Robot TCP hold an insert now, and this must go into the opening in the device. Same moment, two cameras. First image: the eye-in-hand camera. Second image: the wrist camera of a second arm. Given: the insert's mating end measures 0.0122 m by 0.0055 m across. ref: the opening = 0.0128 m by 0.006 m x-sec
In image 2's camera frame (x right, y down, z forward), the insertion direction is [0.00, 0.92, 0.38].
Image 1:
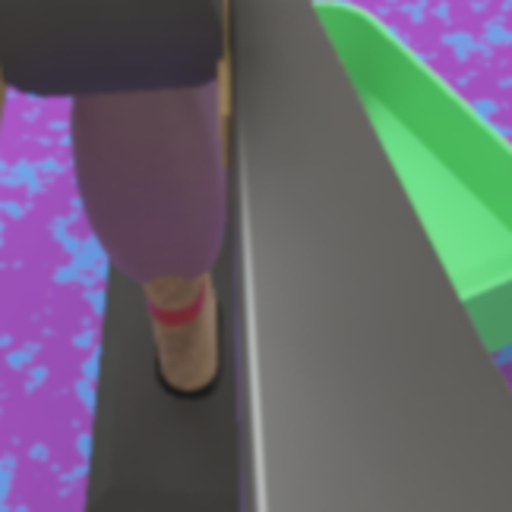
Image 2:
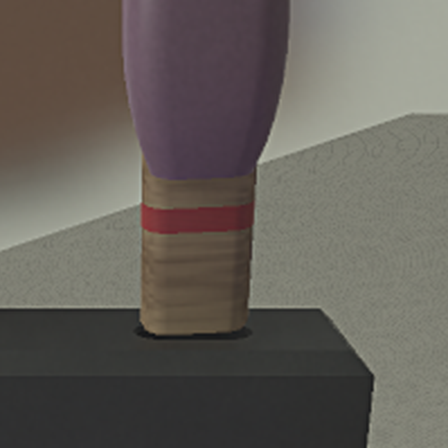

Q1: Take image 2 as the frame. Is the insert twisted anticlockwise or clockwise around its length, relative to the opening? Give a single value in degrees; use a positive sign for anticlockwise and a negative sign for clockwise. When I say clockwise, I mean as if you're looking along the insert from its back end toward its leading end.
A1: 3
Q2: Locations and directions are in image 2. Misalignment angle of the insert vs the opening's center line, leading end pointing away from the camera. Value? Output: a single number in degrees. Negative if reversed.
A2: 10
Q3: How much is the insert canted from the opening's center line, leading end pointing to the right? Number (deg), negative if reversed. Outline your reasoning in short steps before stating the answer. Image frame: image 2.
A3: Leading end at [194, 323]
30 mm back along its center line: [203, 53]
If it were straight, that would be at [206, 45]
The difference has a component of 3.0 px to the left
At about 9.81 px/mm, that's 3.0 / 9.81 = 0.3 mm
Its back end leans asin(0.3 / 30) = 1° that way, so its leading end points to the right
So: 1
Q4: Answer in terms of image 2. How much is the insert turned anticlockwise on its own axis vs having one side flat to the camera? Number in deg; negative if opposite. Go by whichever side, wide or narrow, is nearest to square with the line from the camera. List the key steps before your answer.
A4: Across its leading end, its midline runs from [144, 325] to [244, 321]
Square to the camera, that would run from [144, 322] to [244, 324]
So it's rolled about 9° anticlockwise
So: 9
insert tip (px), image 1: [190, 340]
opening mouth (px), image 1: [189, 343]
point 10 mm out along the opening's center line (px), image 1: [196, 292]
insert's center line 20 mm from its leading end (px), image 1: [167, 225]
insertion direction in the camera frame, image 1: [-0.07, 0.68, 0.73]
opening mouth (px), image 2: [192, 331]
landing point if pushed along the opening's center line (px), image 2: [193, 331]
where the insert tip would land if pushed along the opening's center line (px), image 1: [189, 344]
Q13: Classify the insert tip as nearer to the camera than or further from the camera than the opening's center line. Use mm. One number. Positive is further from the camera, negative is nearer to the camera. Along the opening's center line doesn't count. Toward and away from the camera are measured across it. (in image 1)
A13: -0.1
